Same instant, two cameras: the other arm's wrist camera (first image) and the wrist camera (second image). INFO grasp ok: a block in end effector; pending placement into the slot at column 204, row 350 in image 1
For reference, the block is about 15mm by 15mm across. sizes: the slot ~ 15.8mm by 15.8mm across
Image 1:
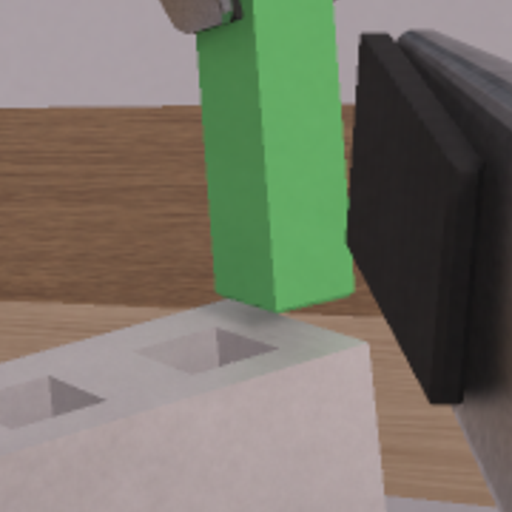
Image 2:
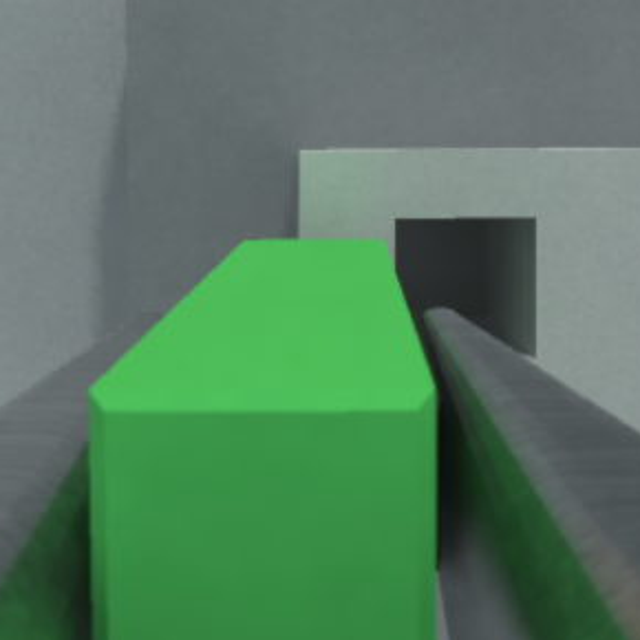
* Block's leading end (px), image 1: [284, 296]
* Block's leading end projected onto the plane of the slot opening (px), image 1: [287, 321]
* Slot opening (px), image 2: [465, 288]
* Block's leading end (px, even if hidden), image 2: [314, 307]
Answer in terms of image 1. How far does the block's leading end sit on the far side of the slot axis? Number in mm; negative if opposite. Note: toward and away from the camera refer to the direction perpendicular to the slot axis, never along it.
11.2
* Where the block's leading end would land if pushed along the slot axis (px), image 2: [314, 303]
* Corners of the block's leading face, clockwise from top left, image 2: [252, 247], [375, 246], [376, 368], [254, 369]
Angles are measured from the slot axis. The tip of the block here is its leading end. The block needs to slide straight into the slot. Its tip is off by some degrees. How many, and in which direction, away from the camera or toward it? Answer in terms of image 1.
2 degrees, toward the camera.
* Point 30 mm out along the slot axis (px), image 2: [508, 323]
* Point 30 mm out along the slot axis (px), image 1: [182, 152]
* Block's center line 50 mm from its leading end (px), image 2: [297, 393]
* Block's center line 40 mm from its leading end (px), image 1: [265, 39]
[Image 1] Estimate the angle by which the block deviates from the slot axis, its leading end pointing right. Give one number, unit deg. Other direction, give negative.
-2
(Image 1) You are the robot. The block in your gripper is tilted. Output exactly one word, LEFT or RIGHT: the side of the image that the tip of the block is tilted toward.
LEFT
